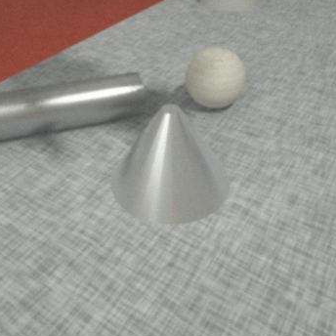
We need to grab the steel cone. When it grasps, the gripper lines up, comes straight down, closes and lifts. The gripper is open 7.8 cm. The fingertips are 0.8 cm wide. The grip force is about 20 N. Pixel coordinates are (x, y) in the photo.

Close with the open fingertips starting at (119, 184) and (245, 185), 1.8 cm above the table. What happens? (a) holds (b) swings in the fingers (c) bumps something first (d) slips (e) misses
d
